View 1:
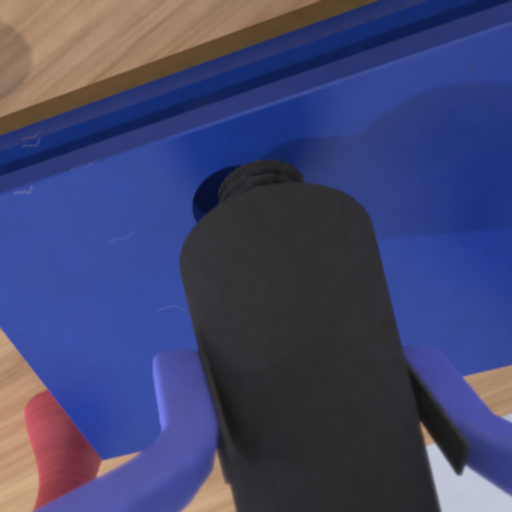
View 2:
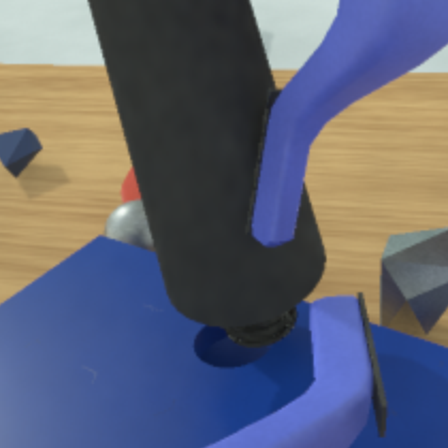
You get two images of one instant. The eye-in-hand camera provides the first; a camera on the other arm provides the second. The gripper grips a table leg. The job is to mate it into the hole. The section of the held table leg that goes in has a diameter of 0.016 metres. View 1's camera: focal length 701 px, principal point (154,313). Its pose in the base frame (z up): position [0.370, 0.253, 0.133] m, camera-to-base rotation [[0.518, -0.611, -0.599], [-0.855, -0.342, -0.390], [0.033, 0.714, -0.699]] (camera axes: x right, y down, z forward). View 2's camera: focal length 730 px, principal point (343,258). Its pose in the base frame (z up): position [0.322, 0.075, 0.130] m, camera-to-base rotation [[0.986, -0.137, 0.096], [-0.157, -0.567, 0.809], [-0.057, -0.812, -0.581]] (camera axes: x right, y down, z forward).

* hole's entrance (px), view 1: (238,204)
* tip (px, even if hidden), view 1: (260,191)
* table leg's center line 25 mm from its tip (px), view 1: (286,299)
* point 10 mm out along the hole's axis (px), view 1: (244,238)
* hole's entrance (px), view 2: (234,339)
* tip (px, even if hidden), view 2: (261,321)
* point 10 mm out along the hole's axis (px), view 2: (227,303)
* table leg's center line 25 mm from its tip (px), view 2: (235,231)
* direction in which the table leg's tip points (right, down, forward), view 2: [0.12, 0.74, 0.66]
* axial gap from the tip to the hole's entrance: 3.6 mm
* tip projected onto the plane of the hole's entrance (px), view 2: (263,334)
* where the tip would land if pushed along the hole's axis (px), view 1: (257,179)
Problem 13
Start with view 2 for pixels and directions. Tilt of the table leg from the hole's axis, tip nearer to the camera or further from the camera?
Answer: further
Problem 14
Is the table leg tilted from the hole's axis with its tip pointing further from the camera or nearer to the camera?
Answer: further
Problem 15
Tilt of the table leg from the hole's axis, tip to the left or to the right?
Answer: right
